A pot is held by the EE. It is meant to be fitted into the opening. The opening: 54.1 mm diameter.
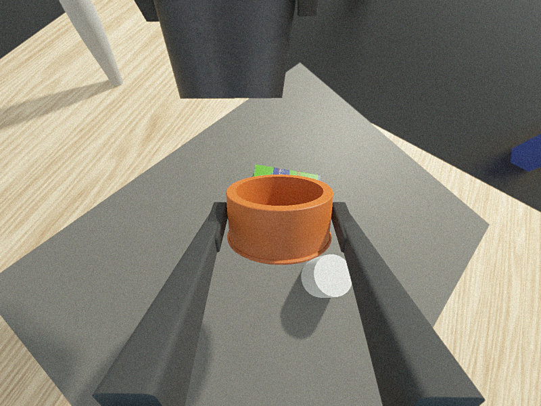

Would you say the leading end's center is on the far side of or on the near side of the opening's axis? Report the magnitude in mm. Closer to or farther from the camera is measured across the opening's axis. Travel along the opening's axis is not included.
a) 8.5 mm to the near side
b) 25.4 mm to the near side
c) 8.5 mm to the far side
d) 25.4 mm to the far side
a
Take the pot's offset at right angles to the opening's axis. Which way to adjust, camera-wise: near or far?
Far.
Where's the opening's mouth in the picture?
[279, 188]
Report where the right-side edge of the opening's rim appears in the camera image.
[322, 187]
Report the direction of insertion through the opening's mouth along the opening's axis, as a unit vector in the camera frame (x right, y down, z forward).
[0.01, 0.92, 0.38]
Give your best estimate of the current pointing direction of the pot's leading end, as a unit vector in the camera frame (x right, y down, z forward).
[0.01, 0.92, 0.38]
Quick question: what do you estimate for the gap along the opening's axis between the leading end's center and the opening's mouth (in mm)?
52.2 mm
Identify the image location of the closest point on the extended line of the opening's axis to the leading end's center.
[279, 98]
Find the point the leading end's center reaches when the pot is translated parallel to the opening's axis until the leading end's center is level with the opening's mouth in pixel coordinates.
[238, 194]
